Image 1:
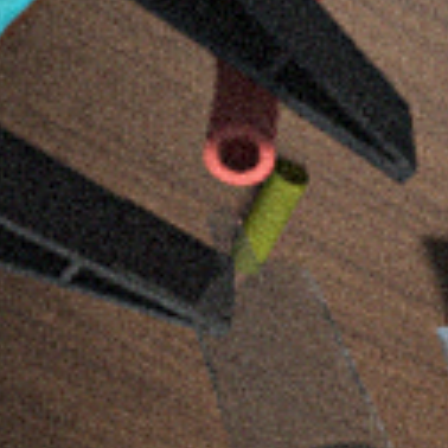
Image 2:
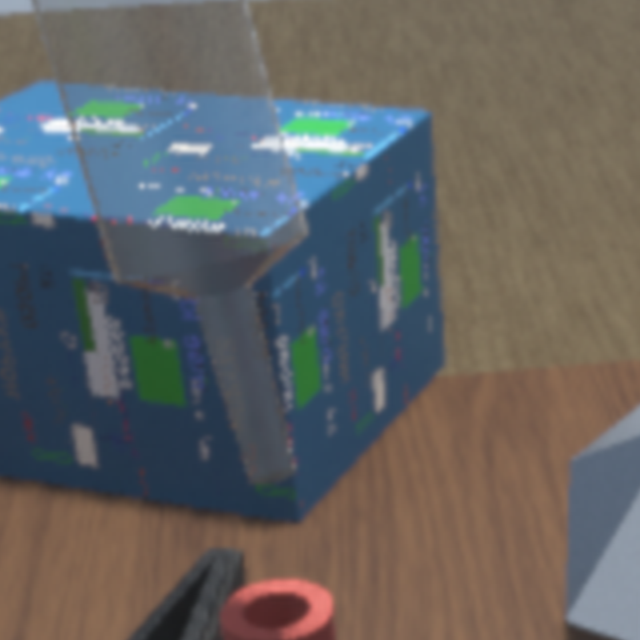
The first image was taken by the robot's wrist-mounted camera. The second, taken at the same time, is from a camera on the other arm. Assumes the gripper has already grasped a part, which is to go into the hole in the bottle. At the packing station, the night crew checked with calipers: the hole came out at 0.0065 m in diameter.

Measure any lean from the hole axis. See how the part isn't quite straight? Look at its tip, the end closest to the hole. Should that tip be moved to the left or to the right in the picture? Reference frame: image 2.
Left

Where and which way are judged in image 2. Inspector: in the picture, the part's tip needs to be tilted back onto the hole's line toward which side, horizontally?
Left

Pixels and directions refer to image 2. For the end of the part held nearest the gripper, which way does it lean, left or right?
left

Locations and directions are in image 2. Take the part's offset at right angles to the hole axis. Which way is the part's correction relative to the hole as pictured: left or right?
Left

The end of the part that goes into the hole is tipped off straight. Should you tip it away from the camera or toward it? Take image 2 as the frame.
away

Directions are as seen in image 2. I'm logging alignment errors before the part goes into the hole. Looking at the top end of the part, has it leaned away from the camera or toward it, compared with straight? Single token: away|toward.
away

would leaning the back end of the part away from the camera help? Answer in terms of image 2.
no
